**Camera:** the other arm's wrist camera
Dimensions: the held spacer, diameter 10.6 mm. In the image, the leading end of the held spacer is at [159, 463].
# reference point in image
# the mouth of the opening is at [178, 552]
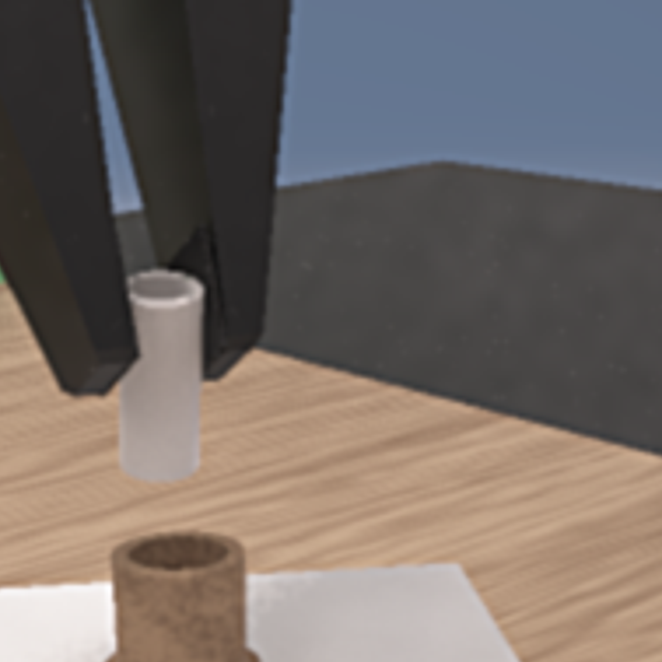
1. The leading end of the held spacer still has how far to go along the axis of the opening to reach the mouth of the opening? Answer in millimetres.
12.9 mm

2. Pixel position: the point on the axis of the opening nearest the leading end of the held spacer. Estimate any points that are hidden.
[175, 460]

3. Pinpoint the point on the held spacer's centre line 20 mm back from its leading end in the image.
[160, 318]

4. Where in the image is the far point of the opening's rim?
[177, 536]

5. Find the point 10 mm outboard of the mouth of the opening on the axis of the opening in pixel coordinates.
[175, 481]

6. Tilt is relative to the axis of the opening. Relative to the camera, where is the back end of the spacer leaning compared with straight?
Toward the camera

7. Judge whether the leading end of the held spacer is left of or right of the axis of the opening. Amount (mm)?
left, 2.1 mm

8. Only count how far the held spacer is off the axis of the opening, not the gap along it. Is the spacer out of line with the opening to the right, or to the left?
left

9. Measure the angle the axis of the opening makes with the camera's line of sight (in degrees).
71°
